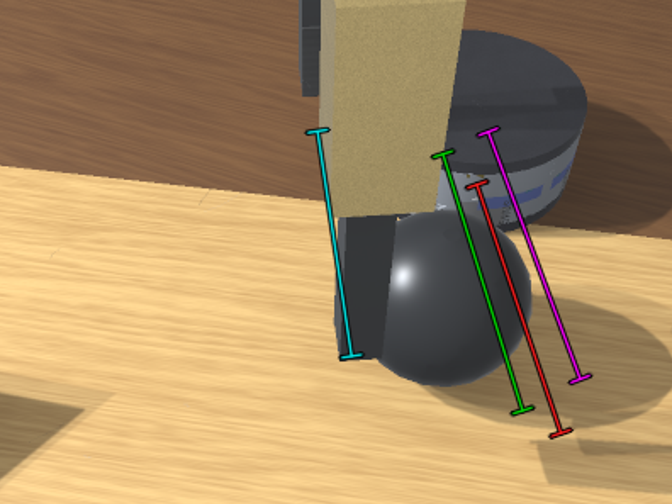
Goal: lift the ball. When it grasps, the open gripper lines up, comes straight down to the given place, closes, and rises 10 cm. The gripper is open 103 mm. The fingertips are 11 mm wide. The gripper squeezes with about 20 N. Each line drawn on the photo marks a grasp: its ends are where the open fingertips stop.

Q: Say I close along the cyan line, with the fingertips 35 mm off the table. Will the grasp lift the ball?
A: No.
